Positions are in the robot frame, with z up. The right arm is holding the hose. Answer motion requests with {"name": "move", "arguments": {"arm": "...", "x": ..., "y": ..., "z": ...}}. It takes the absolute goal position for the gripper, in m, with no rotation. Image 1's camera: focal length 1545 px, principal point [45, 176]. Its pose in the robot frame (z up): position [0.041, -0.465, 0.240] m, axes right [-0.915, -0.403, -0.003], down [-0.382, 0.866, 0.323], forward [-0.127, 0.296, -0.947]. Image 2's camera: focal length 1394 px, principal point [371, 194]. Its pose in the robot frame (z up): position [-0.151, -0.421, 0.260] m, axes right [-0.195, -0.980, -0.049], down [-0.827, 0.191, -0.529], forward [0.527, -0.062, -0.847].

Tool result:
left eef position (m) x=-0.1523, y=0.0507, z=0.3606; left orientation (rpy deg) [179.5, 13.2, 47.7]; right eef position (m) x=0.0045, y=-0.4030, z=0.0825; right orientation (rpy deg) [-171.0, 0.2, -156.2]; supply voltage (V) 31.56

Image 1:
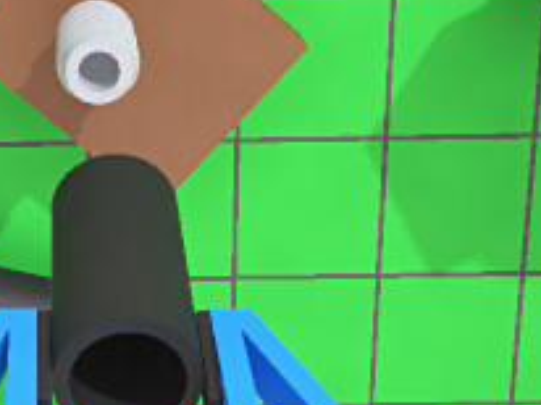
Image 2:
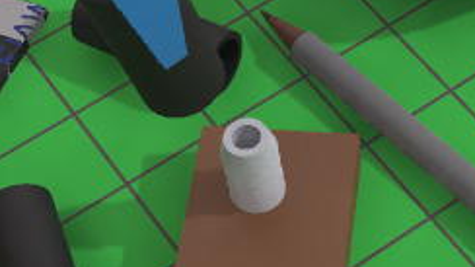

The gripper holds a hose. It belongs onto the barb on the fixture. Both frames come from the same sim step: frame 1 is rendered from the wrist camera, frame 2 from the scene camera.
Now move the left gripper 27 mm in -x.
{"name": "move", "arguments": {"arm": "left", "x": -0.1793, "y": 0.0507, "z": 0.3606}}
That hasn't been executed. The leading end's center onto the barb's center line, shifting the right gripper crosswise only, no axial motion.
{"name": "move", "arguments": {"arm": "right", "x": 0.0097, "y": -0.4118, "z": 0.0825}}
